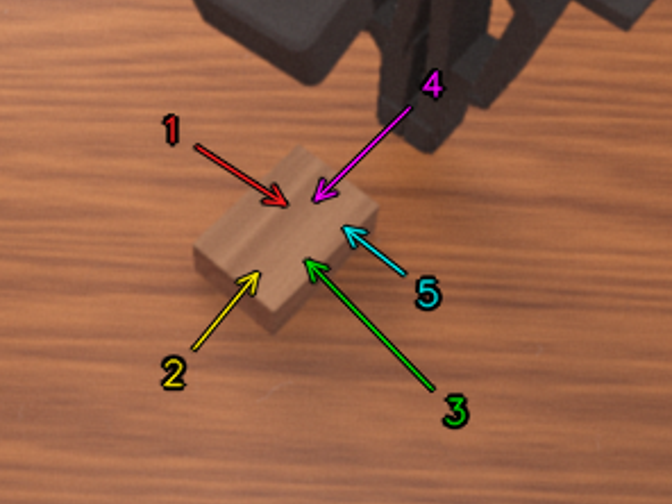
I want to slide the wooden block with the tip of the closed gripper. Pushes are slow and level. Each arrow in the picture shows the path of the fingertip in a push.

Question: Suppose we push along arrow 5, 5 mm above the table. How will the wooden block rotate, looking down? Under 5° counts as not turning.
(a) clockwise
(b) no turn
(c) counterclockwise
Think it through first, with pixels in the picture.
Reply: The push goes from [403, 274] to [345, 228].
In the picture, it goes mostly left.
The center of mass is at [286, 238]. Projected to the push's height, it's at [286, 245].
The push's line passes above the center of mass.
Pushing left, above the center of mass, turns it counterclockwise.
Answer: c
